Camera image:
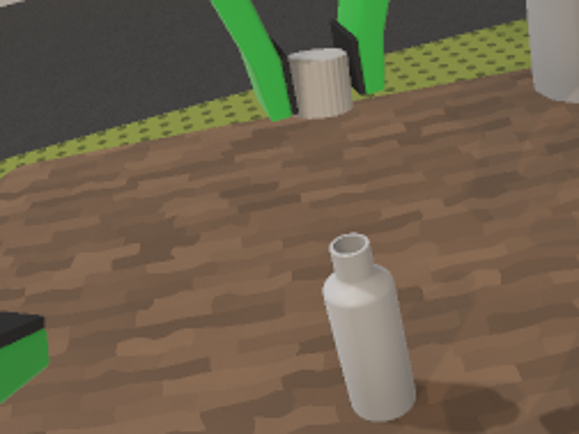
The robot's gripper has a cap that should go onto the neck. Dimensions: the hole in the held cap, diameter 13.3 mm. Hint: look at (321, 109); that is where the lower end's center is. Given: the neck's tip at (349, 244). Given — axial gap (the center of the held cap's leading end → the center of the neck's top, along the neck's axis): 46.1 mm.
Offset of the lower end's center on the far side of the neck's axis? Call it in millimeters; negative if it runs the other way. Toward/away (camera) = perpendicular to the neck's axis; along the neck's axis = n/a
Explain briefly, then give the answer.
Lower end at (321, 109), neck at (349, 244)
Gap along the axis ≈ 46.1 mm
Pushed straight on, it lands at (349, 244)
Its miss has a component of 0.1 px away from the camera
Scale that way ≈ 1.76 px/mm
Offset = 0.1 / 1.76 = 0.1 mm
=> 0.1
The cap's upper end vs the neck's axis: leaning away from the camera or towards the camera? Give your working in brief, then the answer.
Lower end at (321, 109)
10 mm back along its center line: (317, 75)
If it were straight, that would be at (315, 77)
The difference has a component of 2.0 px away from the camera
At about 1.31 px/mm, that's 2.0 / 1.31 = 1.5 mm
Its upper end leans asin(1.5 / 10) = 9° that way, so its lower end points towards the camera
=> Away
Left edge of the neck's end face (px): (329, 248)
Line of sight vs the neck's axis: 57°
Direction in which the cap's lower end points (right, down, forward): [0.07, 0.96, 0.27]
